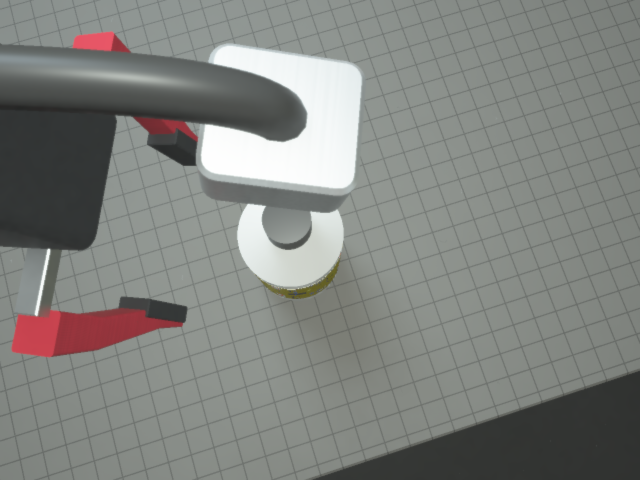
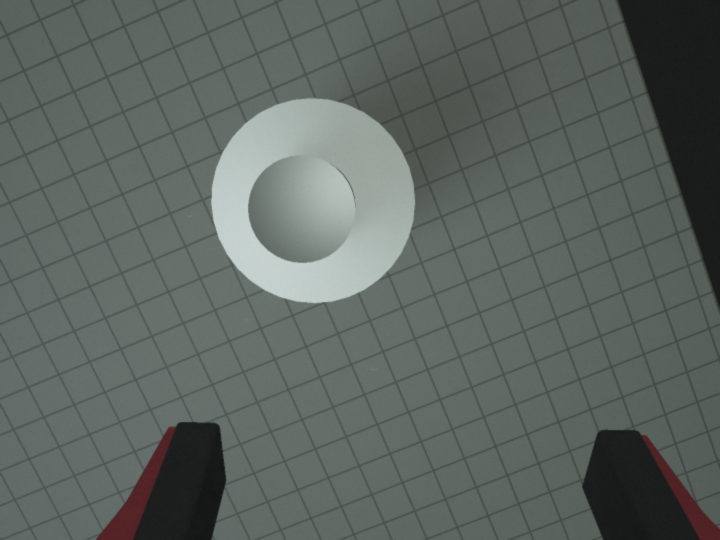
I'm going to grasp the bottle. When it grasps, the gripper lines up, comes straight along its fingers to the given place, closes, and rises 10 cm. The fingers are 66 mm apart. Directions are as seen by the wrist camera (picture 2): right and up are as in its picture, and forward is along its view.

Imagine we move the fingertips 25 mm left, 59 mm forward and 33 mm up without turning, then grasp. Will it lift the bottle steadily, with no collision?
No
